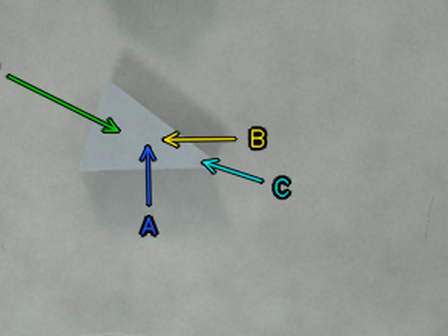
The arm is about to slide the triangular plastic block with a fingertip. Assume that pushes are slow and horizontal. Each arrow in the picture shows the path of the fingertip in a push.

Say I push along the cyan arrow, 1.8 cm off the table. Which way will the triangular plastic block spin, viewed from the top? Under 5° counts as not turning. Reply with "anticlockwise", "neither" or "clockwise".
neither
